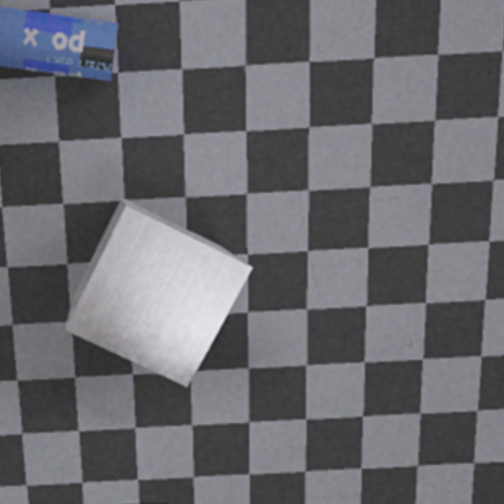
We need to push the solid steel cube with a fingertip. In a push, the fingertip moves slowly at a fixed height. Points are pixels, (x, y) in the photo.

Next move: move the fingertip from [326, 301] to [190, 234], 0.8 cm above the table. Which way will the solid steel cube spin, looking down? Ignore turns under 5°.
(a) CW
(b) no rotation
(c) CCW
c
